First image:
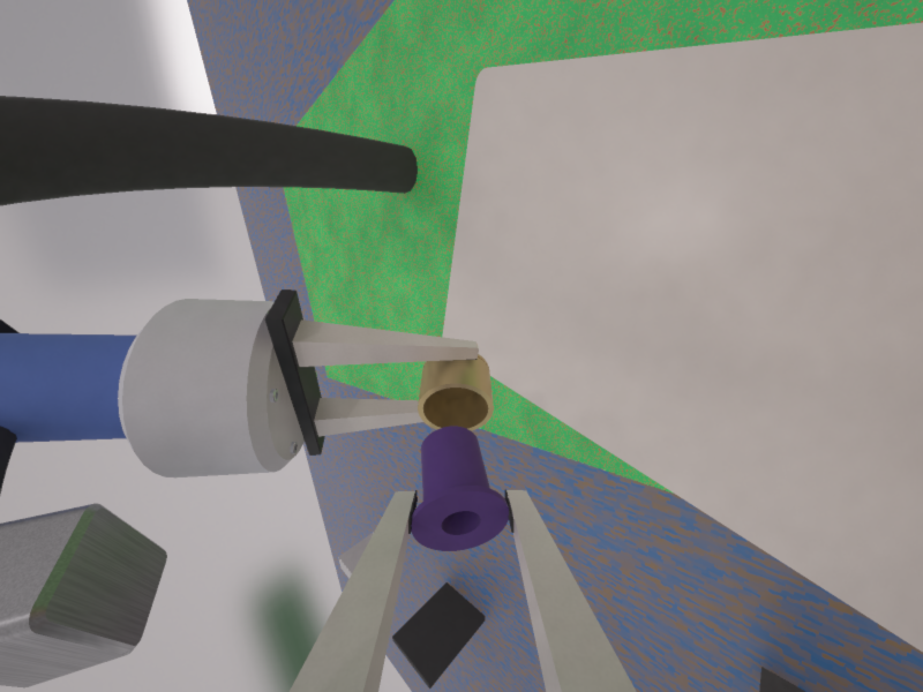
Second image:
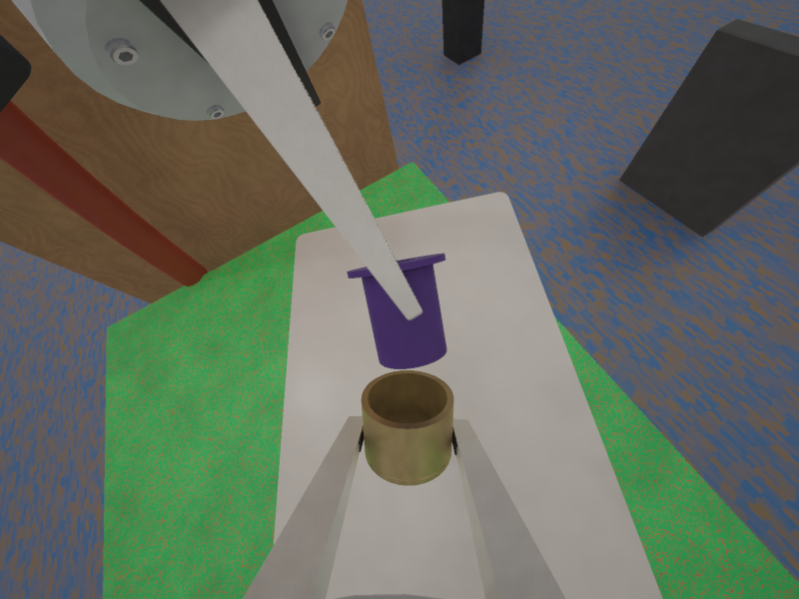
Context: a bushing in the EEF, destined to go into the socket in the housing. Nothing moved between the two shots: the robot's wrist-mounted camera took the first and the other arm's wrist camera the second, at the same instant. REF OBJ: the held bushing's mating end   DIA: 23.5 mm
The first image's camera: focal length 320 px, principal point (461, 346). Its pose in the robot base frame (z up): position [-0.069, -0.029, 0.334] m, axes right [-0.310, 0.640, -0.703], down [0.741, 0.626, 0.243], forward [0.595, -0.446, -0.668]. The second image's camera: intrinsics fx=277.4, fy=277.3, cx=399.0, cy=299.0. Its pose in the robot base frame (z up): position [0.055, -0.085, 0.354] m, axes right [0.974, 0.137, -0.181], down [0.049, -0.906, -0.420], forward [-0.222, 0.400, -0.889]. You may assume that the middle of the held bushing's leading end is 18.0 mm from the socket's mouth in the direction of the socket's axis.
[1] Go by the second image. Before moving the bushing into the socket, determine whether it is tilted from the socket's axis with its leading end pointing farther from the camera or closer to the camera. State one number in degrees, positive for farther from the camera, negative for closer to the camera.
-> -7

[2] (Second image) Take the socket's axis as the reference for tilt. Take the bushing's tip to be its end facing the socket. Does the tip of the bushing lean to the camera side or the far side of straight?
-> It leans to the camera side, by 7°.

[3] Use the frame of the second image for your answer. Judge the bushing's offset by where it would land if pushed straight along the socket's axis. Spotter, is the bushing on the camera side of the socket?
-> Yes

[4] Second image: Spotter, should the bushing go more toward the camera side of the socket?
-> No

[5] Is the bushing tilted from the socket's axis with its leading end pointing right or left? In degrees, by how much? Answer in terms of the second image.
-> 10° right

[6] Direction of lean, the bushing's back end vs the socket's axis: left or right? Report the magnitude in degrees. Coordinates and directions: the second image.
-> 10° left

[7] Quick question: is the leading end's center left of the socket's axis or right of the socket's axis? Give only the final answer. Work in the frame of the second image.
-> Right

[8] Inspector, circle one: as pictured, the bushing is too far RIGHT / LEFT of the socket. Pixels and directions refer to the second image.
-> Right

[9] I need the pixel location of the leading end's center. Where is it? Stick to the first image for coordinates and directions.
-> (449, 447)

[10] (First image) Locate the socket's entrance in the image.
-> (455, 410)

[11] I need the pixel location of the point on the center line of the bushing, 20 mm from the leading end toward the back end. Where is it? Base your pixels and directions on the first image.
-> (456, 491)

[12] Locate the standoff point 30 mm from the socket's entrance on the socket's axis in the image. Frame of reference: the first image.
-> (455, 473)

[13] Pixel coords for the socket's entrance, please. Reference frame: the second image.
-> (407, 395)

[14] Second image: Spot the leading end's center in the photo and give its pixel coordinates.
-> (412, 353)

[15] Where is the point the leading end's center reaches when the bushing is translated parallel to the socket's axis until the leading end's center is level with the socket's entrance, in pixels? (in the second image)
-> (412, 398)

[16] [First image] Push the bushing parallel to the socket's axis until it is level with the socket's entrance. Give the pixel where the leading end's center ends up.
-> (450, 412)

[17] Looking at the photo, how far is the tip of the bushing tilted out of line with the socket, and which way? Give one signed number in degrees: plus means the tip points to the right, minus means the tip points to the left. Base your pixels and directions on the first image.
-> -8°
